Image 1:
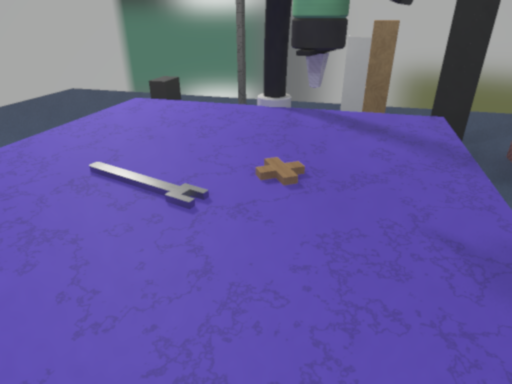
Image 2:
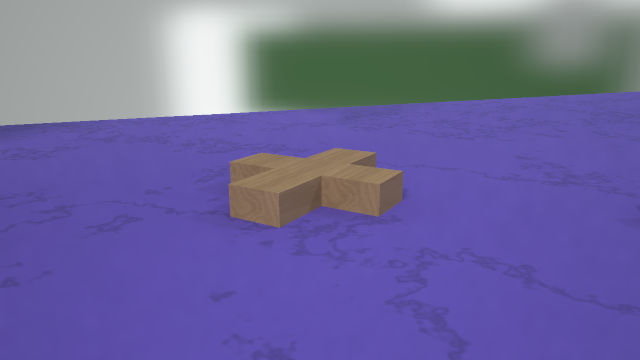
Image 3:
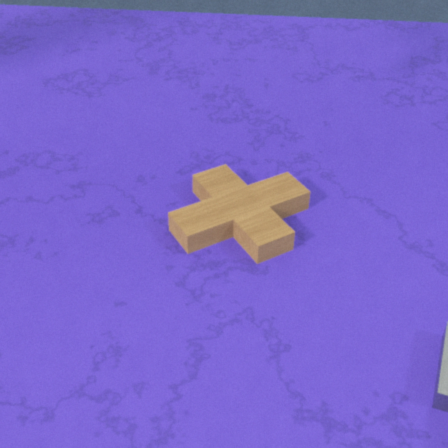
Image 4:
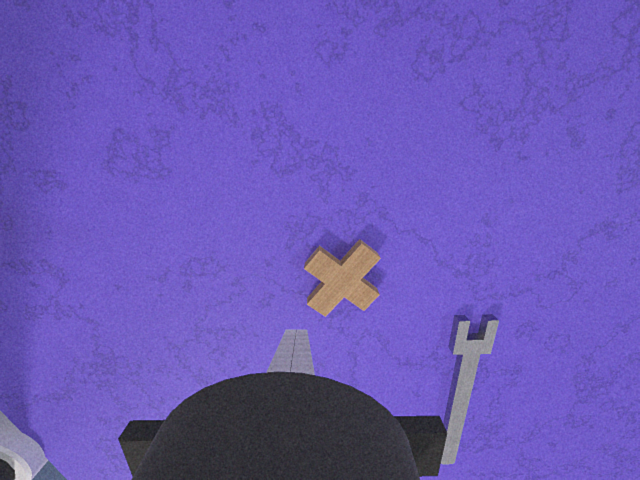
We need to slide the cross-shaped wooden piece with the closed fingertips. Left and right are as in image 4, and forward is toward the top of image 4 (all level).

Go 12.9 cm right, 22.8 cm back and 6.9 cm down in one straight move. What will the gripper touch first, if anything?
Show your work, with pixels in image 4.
Path of the gripper's tip: [297, 339] to [438, 477]
Height above the table: 12.6 cm to 5.7 cm
Nothing is in the way.
Answer: Nothing
